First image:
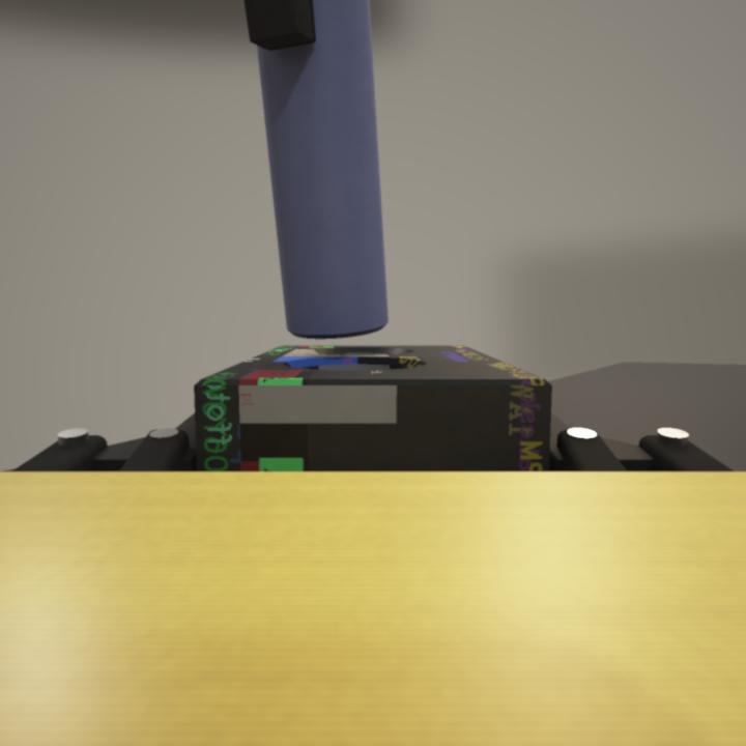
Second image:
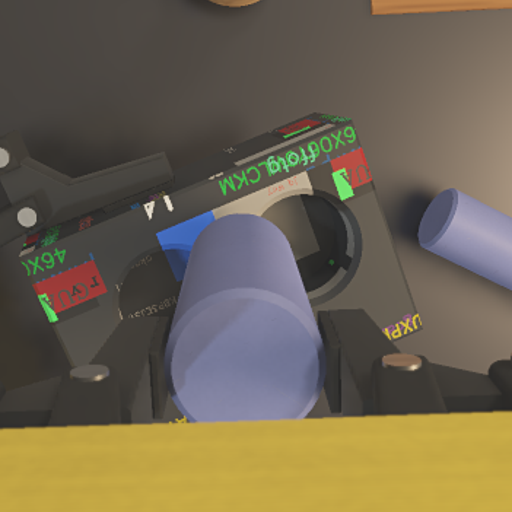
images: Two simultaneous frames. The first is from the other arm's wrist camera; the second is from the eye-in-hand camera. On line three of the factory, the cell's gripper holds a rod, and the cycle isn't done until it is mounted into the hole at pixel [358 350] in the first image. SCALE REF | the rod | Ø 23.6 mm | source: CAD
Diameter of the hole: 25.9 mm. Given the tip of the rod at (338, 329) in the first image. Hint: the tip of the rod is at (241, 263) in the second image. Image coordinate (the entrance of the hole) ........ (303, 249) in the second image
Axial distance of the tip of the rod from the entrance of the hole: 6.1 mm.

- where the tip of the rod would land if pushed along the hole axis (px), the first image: (338, 355)
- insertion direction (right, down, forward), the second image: [-0.16, -0.23, 0.96]
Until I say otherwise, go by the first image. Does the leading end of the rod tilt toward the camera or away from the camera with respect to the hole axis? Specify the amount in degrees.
8° away
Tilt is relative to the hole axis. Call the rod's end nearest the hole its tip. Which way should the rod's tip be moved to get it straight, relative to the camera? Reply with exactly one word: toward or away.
toward
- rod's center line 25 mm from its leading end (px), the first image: (329, 218)
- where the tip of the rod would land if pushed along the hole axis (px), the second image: (236, 258)
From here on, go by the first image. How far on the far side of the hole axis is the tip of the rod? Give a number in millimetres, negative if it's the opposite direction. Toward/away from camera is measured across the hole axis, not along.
-15.3
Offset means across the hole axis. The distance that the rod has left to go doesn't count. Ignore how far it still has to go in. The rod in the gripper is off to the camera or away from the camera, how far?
To the camera, 15.3 mm.
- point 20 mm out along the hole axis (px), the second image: (326, 268)
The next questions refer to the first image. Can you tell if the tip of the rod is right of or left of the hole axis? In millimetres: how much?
5.0 mm left
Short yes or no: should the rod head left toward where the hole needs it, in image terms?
No
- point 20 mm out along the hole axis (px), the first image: (358, 272)
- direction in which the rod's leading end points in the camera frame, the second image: [0.01, -0.23, 0.97]
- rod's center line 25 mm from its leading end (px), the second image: (242, 291)
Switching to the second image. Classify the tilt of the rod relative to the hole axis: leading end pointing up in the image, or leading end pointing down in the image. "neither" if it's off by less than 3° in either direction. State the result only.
neither
